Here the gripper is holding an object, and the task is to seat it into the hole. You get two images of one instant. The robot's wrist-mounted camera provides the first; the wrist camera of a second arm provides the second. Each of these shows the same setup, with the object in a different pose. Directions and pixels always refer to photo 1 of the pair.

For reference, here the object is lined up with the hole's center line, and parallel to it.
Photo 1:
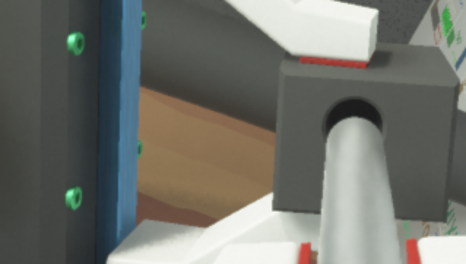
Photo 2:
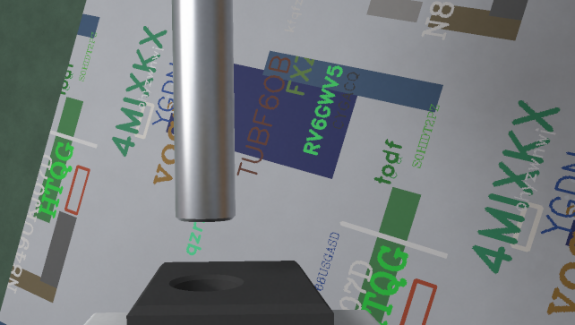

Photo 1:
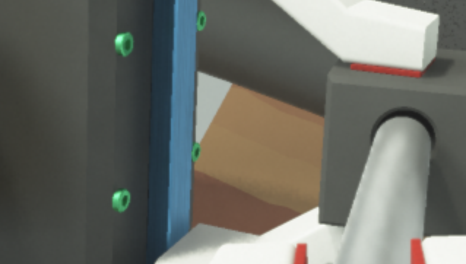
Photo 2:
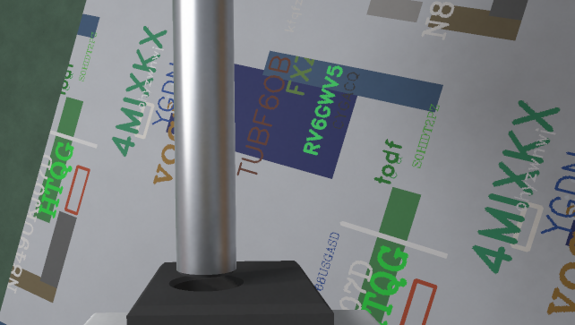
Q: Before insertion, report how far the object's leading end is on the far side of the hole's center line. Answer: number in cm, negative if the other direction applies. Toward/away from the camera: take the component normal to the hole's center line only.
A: 0.01
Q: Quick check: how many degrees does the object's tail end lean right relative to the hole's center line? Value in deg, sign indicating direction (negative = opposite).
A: 0.2
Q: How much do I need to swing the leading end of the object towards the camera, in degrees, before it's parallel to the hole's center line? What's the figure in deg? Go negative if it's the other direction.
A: -0.1
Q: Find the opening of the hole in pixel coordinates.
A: [404, 140]
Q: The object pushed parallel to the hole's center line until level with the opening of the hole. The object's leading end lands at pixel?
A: [403, 140]
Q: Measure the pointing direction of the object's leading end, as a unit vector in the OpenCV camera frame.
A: [0.13, -0.17, 0.98]

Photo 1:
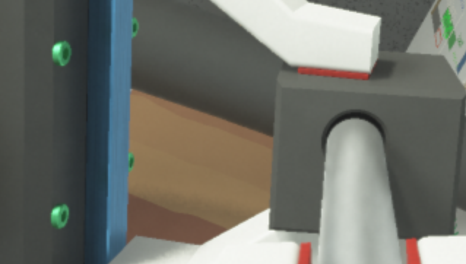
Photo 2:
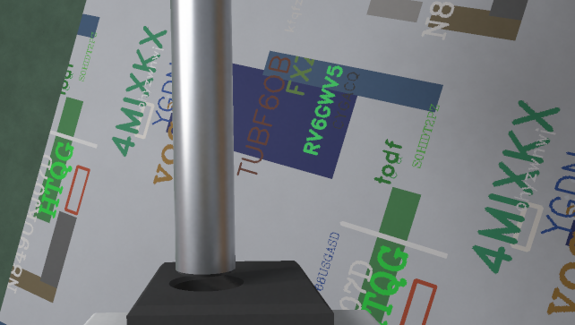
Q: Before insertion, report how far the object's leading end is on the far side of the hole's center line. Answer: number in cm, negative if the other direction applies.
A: -0.01
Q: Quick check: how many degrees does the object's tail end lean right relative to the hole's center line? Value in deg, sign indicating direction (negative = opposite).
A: 0.0
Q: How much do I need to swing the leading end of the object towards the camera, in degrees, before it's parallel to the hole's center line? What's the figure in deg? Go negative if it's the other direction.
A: 0.1
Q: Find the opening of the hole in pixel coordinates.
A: [355, 142]
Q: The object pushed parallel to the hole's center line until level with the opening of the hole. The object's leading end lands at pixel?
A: [354, 142]
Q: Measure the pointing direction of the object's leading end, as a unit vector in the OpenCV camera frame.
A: [0.01, -0.17, 0.99]

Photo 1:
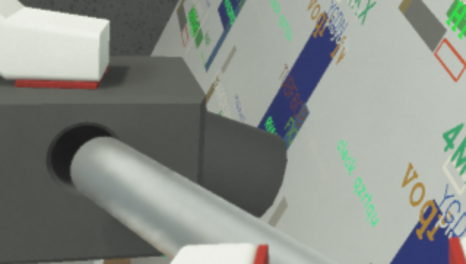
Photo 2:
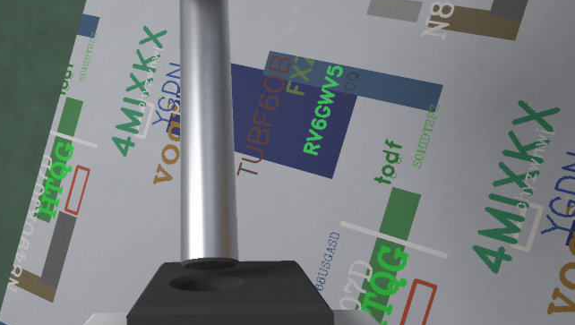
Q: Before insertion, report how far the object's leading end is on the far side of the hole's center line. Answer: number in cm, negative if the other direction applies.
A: 0.07
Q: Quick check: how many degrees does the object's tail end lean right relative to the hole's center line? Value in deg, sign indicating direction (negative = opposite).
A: 20.9
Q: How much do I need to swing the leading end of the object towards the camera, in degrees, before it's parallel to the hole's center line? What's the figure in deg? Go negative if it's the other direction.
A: 0.1
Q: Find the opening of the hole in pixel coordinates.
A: [86, 158]
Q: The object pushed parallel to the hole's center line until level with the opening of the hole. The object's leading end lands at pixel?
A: [99, 161]
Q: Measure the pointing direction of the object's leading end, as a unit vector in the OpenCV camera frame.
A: [-0.62, -0.14, 0.77]

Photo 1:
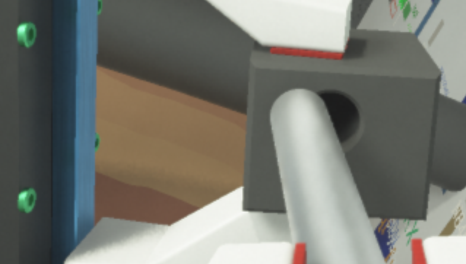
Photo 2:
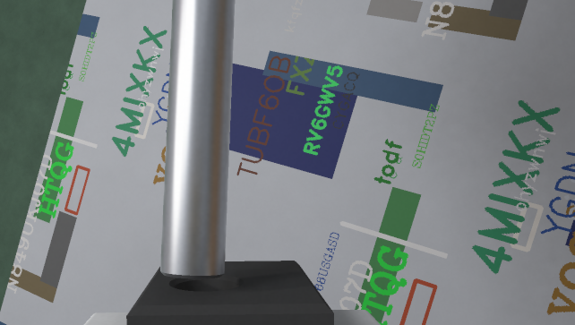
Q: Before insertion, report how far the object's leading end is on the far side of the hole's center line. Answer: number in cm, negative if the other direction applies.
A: -0.29
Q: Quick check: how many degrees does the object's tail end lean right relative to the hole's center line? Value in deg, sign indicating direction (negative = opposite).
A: 5.1
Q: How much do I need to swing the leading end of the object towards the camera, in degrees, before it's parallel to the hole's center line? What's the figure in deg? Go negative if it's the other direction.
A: -3.7
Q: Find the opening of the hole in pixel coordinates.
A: [329, 123]
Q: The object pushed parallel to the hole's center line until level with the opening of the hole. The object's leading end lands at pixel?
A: [298, 110]
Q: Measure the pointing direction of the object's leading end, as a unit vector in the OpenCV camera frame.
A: [-0.14, -0.26, 0.95]

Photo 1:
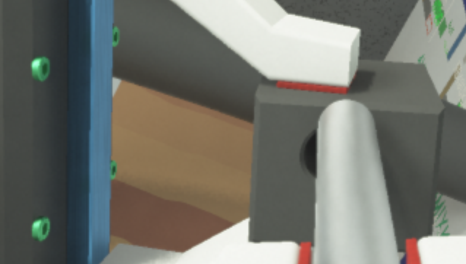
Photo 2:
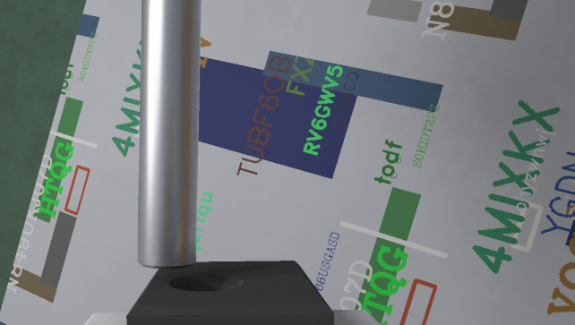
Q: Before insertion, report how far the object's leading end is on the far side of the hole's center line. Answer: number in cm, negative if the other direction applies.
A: -0.73
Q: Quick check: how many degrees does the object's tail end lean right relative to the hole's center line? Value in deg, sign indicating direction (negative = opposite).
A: 0.8
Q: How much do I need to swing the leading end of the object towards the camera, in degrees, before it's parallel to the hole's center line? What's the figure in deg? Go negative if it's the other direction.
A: -2.1
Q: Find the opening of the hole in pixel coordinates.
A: [333, 157]
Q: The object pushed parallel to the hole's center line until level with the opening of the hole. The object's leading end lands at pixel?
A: [346, 121]
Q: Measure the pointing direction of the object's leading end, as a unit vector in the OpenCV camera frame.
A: [-0.02, -0.23, 0.97]
